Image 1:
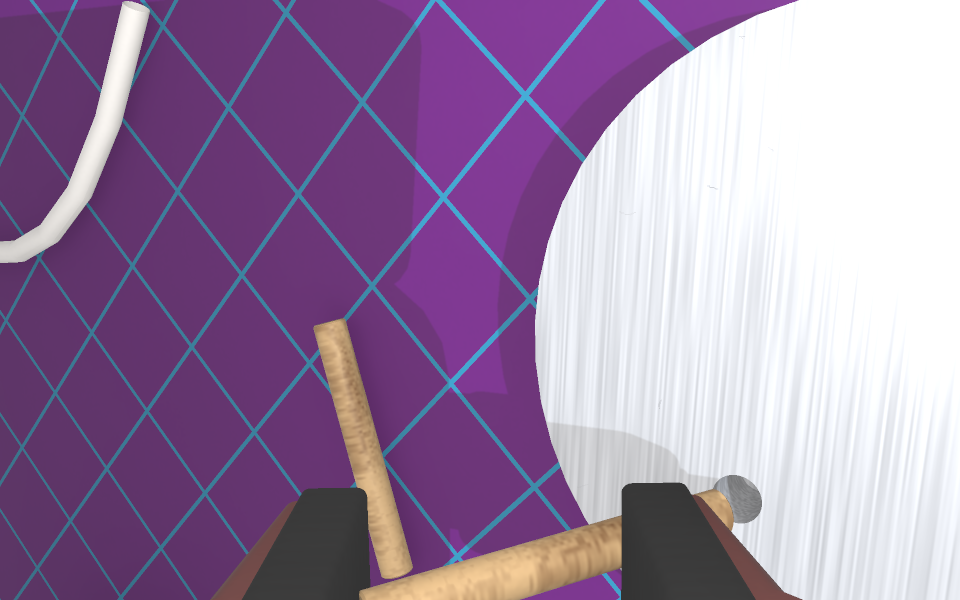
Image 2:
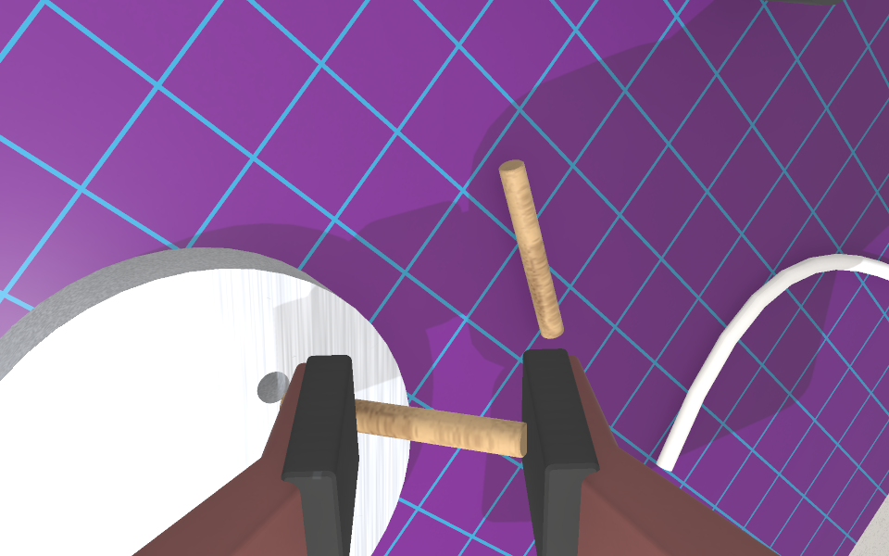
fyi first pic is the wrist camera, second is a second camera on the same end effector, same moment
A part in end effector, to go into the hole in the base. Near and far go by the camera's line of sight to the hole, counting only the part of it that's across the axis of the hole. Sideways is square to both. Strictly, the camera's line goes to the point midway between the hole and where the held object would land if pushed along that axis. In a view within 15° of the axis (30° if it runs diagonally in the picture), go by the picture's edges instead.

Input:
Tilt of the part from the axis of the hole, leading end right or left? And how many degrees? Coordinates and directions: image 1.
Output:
34.1° right
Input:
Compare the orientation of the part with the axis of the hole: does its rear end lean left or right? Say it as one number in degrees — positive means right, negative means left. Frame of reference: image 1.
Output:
-34.1
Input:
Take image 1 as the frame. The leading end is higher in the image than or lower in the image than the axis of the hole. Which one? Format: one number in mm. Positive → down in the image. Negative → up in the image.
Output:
-1
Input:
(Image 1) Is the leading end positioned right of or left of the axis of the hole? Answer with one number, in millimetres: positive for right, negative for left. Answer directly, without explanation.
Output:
0
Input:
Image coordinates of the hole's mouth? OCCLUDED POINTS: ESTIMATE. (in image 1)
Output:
(736, 499)
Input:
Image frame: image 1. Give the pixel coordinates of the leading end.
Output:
(720, 511)
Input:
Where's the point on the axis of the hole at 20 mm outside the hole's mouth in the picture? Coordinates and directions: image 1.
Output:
(675, 567)
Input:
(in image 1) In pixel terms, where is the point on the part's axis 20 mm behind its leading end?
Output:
(565, 558)
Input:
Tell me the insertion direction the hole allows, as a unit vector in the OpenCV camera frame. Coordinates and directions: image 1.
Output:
[0.53, -0.18, 0.83]
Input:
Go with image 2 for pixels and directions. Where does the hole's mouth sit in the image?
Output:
(273, 387)
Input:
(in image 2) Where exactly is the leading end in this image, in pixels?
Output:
(287, 405)
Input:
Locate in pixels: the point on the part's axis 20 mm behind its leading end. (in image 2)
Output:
(392, 420)
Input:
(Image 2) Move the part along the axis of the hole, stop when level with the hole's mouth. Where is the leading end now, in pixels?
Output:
(274, 391)
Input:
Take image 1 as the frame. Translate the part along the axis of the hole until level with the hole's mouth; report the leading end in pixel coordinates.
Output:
(736, 493)
